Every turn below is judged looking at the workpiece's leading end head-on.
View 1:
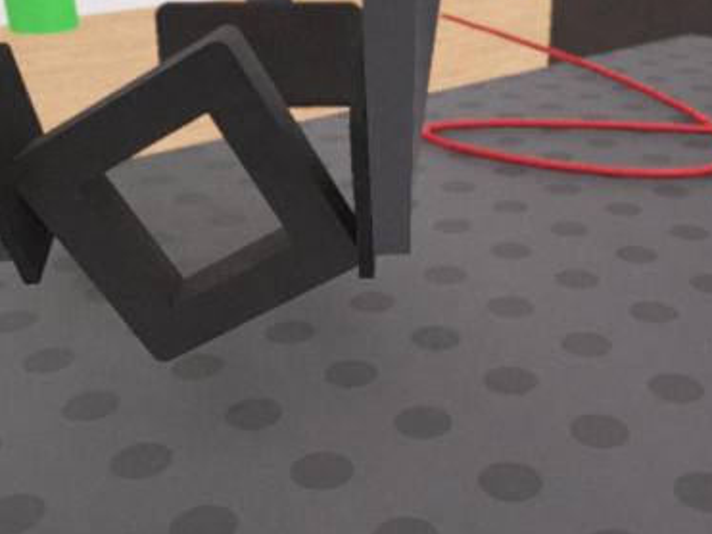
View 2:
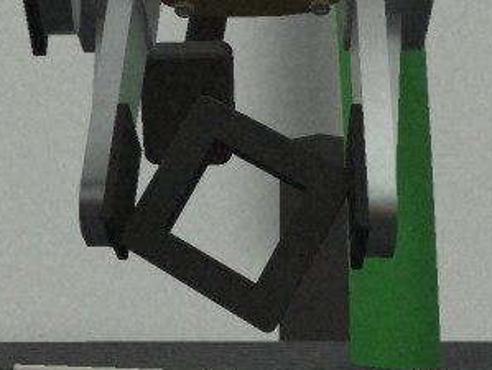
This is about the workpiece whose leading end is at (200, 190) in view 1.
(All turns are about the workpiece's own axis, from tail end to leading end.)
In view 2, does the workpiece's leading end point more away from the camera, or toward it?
toward
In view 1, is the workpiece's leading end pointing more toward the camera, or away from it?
away
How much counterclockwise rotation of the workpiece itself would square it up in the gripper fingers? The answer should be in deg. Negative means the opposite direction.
28.1
